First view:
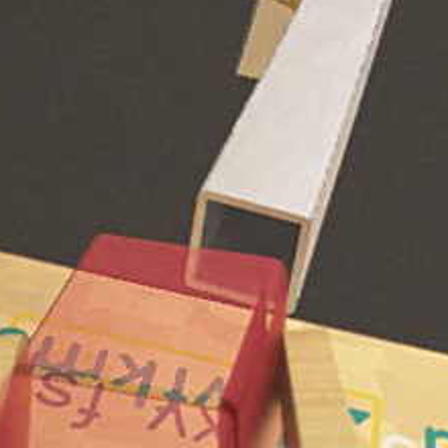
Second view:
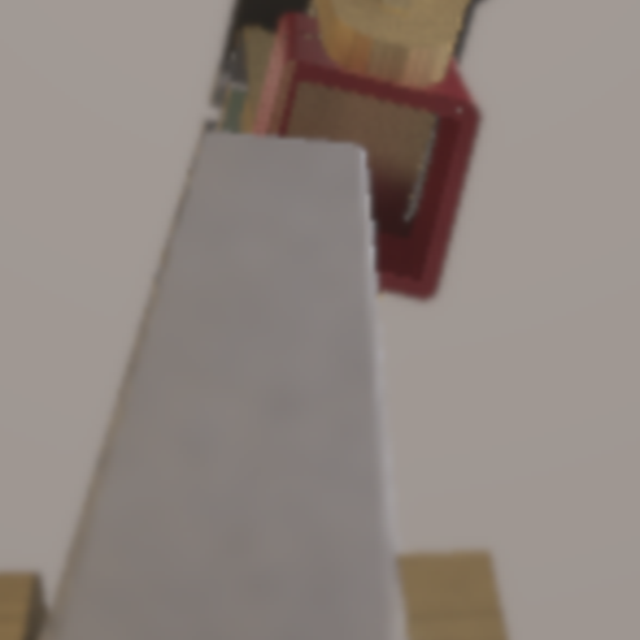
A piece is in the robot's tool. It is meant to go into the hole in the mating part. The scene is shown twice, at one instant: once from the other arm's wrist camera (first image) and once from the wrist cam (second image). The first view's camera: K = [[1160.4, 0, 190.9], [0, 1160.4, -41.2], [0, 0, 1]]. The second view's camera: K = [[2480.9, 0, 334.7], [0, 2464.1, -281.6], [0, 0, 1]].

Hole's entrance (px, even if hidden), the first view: [189, 330]
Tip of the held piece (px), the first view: [246, 252]
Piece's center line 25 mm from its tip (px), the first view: [283, 163]
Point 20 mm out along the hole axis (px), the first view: [233, 229]
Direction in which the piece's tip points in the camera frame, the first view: [-0.26, 0.30, -0.92]
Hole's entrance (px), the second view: [360, 180]
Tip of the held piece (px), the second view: [274, 221]
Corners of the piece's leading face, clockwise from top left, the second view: [197, 130], [366, 145], [351, 313], [182, 298]
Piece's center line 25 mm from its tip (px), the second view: [267, 286]
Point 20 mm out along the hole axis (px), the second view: [368, 221]
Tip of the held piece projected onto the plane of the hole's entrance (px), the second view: [274, 163]
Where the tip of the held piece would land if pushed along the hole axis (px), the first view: [187, 398]

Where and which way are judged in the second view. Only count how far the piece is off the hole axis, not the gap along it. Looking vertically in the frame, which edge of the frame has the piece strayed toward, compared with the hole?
The top edge

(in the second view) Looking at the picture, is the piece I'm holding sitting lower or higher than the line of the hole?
higher

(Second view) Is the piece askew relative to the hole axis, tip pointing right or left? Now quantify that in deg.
1 degree right

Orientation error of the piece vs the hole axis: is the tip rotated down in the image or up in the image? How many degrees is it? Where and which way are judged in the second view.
0 degrees

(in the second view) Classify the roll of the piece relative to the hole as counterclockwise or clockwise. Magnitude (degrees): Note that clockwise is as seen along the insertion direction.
9 degrees counterclockwise

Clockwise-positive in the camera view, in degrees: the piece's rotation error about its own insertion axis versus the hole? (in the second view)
-9°
